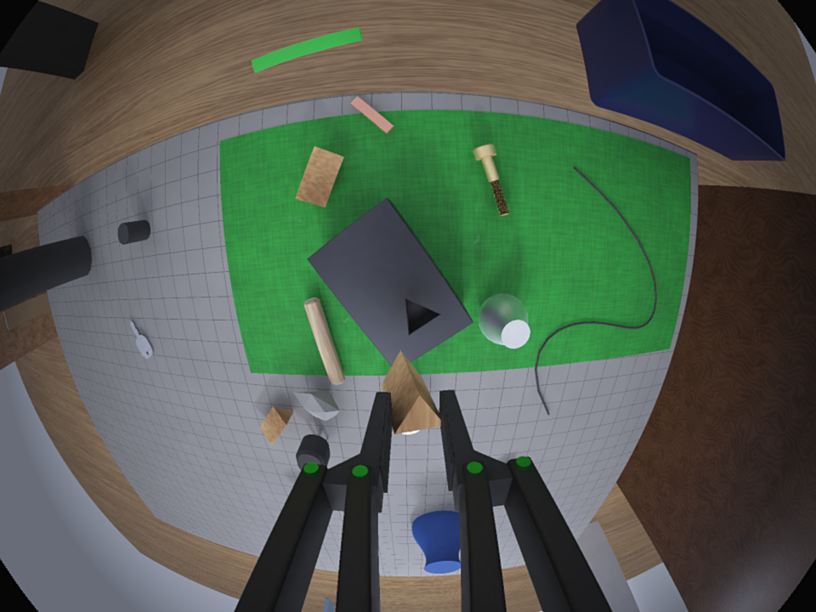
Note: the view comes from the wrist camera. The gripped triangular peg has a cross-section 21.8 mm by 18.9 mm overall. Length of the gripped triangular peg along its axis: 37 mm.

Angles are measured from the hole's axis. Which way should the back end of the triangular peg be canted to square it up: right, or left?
It should be canted left.

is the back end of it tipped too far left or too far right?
right

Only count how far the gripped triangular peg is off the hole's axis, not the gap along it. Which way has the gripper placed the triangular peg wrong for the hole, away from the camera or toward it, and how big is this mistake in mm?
Away from the camera, 14 mm.

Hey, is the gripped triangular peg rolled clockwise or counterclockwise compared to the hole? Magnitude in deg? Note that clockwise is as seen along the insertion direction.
Clockwise, 33°
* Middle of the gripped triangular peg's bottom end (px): [401, 371]
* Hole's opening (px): [418, 316]
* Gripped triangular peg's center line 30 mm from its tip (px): [415, 408]
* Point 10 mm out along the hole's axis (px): [419, 322]
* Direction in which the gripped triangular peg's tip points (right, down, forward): [-0.22, -0.34, 0.92]
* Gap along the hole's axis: 43 mm
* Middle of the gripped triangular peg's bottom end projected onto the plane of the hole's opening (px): [403, 337]
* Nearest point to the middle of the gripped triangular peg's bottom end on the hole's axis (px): [421, 346]
